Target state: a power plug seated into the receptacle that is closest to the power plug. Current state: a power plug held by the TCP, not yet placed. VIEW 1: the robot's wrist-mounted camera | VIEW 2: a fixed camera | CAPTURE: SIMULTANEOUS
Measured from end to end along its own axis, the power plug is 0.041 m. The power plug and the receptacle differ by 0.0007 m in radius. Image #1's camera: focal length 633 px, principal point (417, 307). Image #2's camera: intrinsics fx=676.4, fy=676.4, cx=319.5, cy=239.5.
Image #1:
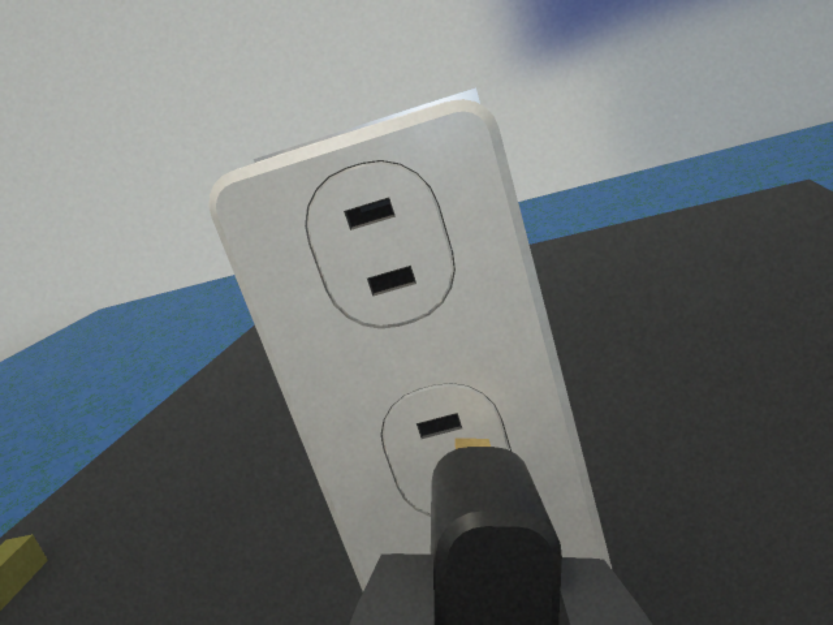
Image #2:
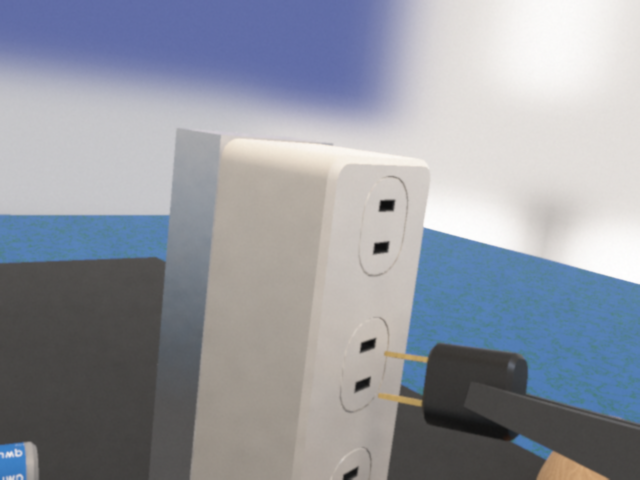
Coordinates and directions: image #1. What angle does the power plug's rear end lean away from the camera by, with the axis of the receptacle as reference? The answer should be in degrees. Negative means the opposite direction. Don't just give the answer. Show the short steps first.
If it were straight, the power plug would be seen about 33° from end-on
It's seen about 23° from end-on
Its rear end leans 33 - 23 = 10° nearer to the camera, so its tip points further from the camera
Answer: -10
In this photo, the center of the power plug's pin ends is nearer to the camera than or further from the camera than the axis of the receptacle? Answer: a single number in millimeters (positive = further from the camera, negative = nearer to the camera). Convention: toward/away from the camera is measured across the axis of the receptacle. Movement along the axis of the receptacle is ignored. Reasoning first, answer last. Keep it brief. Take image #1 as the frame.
Image #1: tip at (470, 473), receptacle at (448, 453)
Image #2: tip at (385, 374), receptacle at (365, 365)
Let g be the gap along the axis, d the offset away from image #1's camera, and s the offset to the right in image #1
s ≈ 4.0 mm
In image #1 it looks 3.8 mm out along the axis: 0.51 g + 0.86 d - 0.03 s = 3.8
In image #2 it looks 6.7 mm out along the axis: 0.86 g + 0.1 d + 0.49 s = 6.7
Solving: g = 5.4 mm, d = 1.4 mm
Answer: 1.4
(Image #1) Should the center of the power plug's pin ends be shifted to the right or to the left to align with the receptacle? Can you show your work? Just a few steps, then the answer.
Tip at (470, 473), receptacle at (448, 453)
Gap along the axis ≈ 5.3 mm
Pushed straight in, it lands at (469, 458)
Its miss has a component of 20.4 px to the right
Scale that way ≈ 5.06 px/mm
Offset = 20.4 / 5.06 = 4.0 mm
Answer: left
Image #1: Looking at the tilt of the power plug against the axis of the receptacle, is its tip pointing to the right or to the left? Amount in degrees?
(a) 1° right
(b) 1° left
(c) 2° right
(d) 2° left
d
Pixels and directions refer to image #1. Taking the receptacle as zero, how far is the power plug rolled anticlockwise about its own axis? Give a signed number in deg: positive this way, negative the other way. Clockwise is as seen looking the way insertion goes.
-18
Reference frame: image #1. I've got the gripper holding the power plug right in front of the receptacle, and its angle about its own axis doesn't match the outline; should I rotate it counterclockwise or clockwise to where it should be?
Rotate it 18° counterclockwise.
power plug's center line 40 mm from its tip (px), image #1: (497, 599)
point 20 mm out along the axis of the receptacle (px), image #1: (451, 516)
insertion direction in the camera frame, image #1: [0.02, -0.31, 0.95]
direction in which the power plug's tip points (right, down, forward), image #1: [0.00, -0.14, 0.99]
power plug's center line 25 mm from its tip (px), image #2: (462, 388)
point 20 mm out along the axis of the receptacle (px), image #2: (421, 386)
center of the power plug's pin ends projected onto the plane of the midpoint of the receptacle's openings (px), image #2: (371, 369)
